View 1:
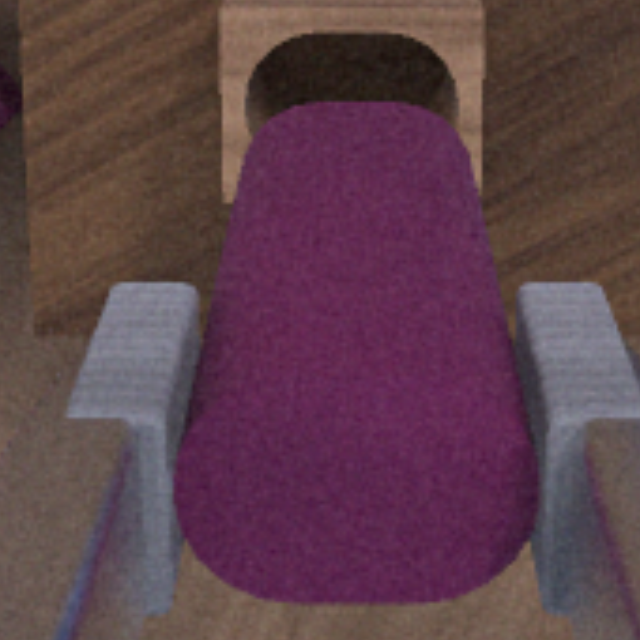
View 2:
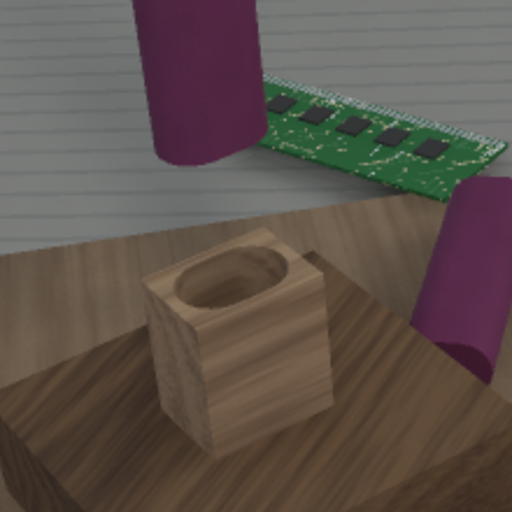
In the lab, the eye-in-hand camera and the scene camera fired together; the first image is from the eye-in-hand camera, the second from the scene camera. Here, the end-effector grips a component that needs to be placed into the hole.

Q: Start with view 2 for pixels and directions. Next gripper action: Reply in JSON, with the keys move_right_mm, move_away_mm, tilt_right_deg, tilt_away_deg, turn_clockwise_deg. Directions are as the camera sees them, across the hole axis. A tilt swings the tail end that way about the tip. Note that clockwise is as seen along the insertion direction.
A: {"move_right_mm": 0.5, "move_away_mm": 0.6, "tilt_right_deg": 0, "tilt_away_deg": 0, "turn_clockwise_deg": 0}
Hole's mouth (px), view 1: [351, 107]
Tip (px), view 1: [356, 180]
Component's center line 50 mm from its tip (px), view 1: [356, 352]
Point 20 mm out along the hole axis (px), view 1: [350, 149]
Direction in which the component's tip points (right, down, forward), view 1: [0.00, -0.27, 0.96]
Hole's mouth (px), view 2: [231, 276]
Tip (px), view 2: [211, 137]
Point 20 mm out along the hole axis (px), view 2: [220, 195]
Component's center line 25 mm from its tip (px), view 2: [196, 20]
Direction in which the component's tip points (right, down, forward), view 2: [0.10, 0.72, 0.69]
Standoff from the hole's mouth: 34 mm
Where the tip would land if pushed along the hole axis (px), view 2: [229, 278]
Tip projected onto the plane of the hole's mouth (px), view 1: [357, 104]
